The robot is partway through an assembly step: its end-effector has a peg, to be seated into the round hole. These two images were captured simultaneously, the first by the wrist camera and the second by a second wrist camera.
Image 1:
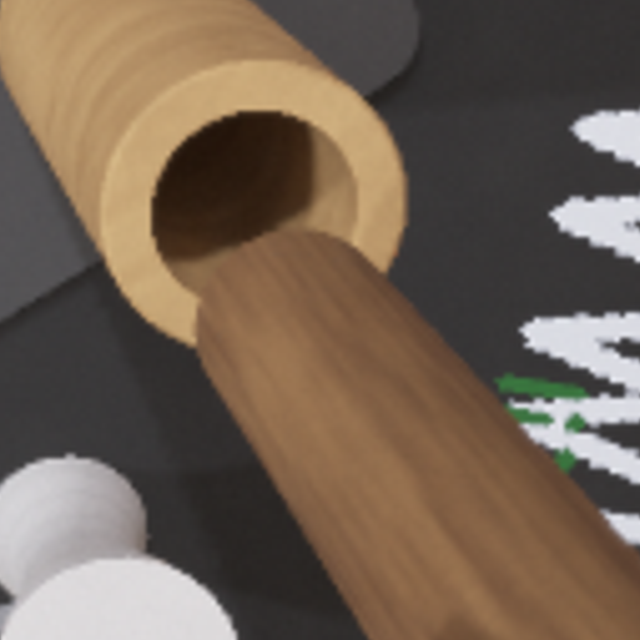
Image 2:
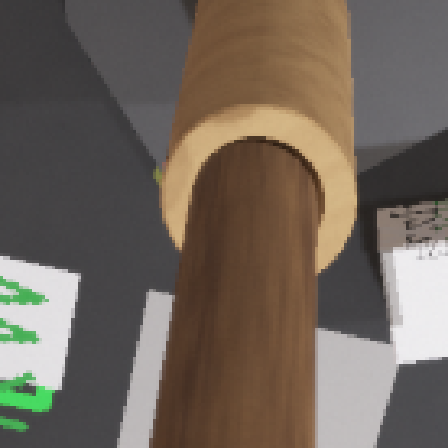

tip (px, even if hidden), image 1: (286, 315)
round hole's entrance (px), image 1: (254, 211)
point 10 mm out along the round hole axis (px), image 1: (282, 245)
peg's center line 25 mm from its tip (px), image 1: (370, 426)
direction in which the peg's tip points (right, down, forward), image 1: [0.01, -0.26, 0.96]
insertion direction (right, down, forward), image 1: [0.01, -0.26, 0.96]
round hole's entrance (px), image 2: (258, 201)
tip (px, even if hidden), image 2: (254, 196)
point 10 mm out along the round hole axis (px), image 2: (255, 234)
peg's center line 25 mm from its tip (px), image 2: (246, 289)
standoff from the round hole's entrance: 11.3 mm
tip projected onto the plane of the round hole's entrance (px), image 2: (257, 161)
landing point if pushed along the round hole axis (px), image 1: (255, 273)
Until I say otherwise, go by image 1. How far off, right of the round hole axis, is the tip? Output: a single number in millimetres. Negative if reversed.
0.4
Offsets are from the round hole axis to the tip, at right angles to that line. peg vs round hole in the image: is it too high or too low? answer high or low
low
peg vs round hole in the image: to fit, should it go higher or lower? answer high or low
high
